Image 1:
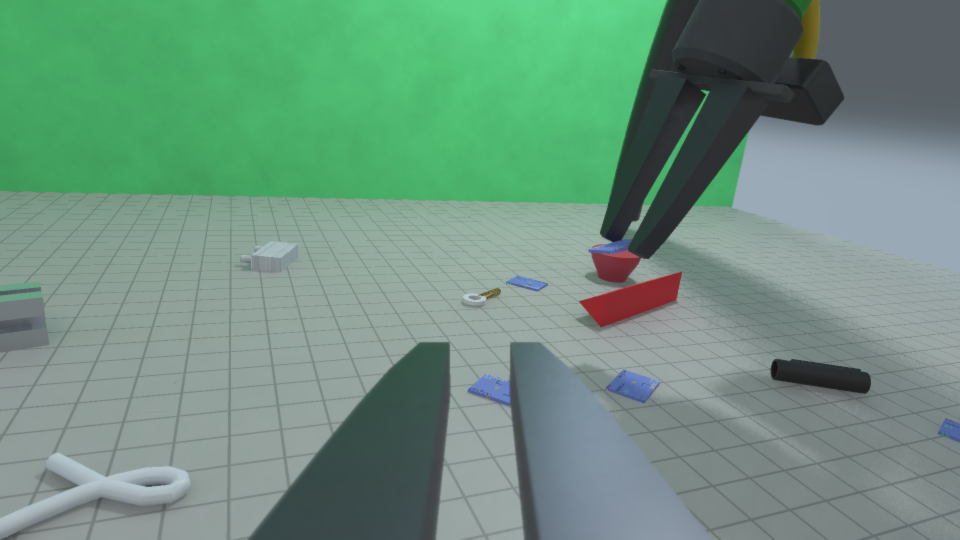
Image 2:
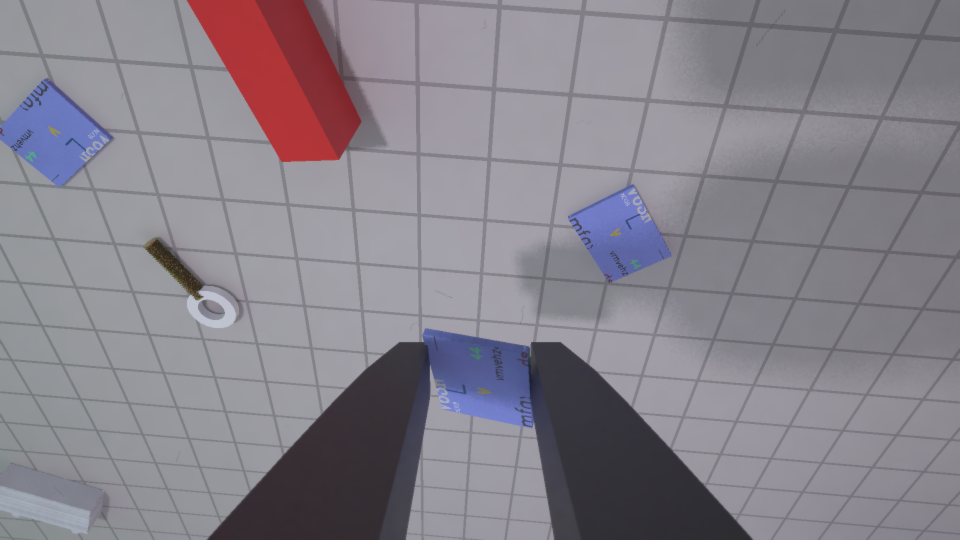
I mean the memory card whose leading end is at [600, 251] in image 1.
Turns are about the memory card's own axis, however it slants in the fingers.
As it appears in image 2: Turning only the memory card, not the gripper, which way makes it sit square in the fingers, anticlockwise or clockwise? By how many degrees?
Anticlockwise, 16°
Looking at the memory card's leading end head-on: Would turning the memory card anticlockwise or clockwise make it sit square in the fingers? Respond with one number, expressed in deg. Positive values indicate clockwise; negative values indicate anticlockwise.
+16
